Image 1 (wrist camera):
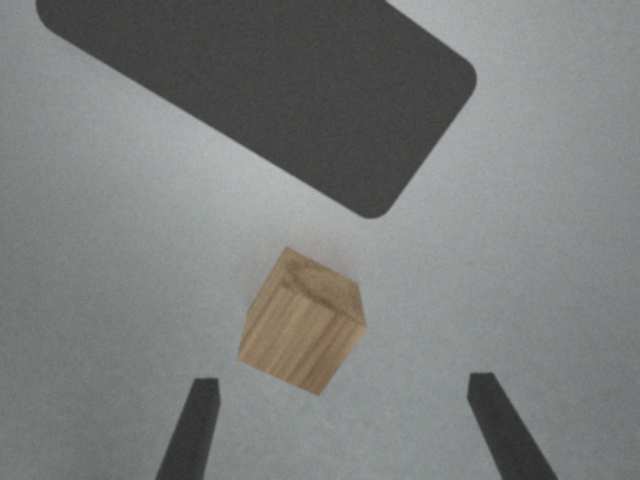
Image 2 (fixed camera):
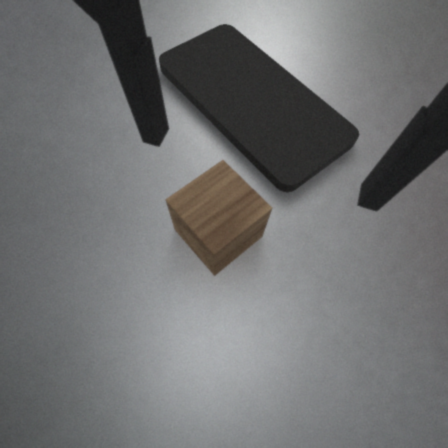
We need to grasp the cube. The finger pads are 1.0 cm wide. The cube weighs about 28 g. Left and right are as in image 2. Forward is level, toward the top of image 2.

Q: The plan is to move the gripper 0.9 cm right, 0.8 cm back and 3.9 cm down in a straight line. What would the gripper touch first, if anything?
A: The cube
